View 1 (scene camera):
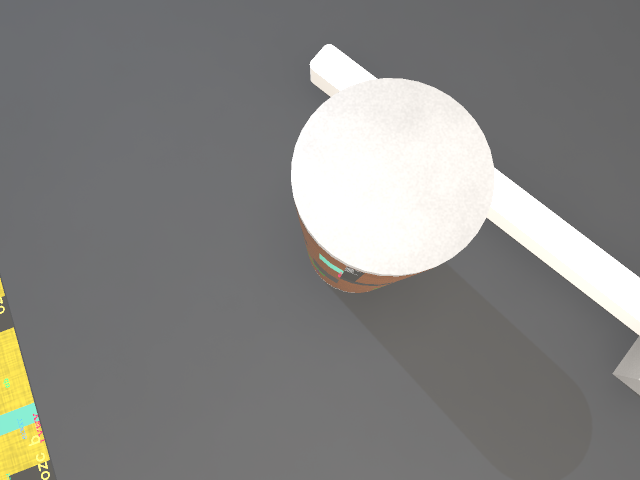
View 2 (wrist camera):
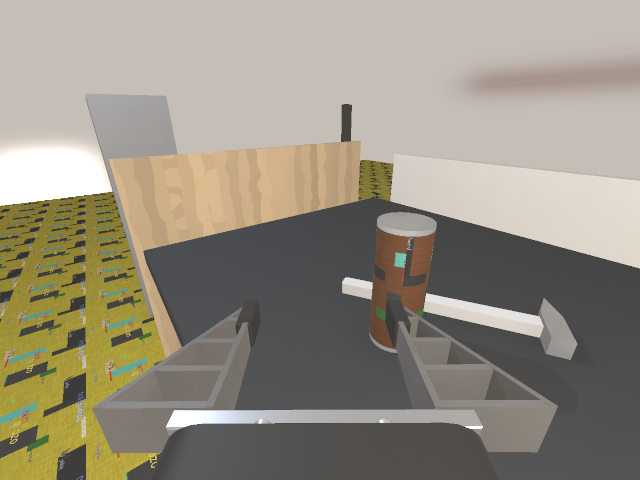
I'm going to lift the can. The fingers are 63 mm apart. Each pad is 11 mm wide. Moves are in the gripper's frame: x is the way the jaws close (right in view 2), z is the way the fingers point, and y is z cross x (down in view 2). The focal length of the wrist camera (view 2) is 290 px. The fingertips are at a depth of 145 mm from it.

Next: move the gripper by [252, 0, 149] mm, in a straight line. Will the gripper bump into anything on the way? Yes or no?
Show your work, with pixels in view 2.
Path of the gripper's tip: [322, 311] to [582, 214]
Height above the table: 134 mm to 134 mm
Nothing is in the way.
Answer: No

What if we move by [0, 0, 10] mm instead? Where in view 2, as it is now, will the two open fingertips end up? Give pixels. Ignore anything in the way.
[263, 300] and [381, 299]

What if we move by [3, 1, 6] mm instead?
[267, 305] and [388, 305]

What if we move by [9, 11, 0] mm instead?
[278, 329] and [400, 329]

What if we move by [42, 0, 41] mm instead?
[339, 270] and [439, 270]
